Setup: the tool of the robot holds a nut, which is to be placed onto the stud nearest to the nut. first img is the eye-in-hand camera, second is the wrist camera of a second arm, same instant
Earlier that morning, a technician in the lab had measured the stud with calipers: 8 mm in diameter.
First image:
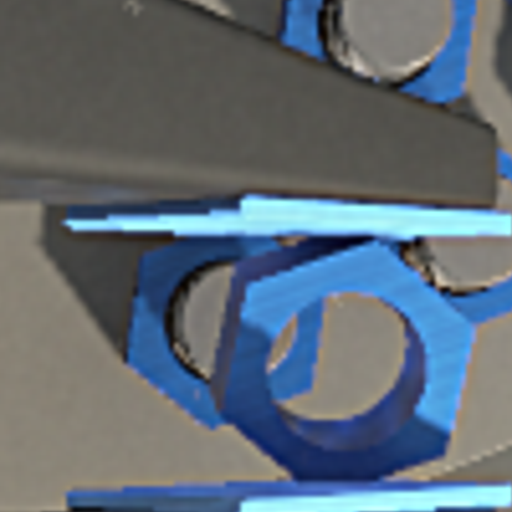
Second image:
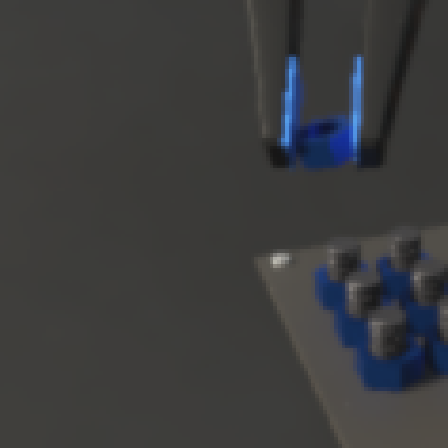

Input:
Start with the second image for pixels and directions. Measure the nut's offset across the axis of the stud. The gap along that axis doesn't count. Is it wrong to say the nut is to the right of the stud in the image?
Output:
Yes
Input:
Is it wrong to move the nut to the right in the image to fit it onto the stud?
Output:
No
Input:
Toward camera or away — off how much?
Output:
2.9 mm toward the camera.
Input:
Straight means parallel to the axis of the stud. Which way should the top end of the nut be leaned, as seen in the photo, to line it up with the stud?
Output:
Right
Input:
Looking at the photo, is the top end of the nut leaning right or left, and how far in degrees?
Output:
Left, 12°
